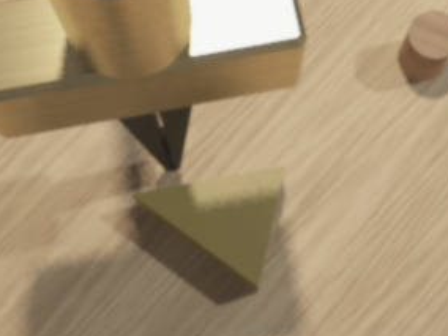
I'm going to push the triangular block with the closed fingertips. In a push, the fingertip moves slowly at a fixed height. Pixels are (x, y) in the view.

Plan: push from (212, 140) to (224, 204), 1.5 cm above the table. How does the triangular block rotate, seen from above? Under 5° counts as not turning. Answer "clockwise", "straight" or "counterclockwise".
straight
